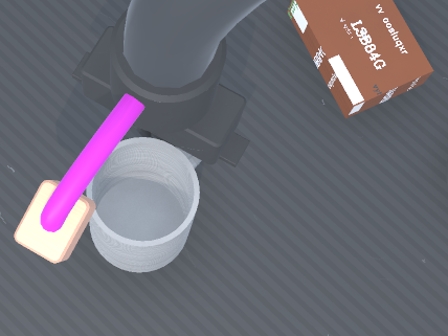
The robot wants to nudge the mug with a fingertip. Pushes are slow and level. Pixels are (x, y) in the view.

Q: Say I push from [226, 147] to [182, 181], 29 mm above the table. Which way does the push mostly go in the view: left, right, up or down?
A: left

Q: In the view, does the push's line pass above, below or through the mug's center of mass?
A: Through it

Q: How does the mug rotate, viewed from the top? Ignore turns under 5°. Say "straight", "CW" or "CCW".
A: straight
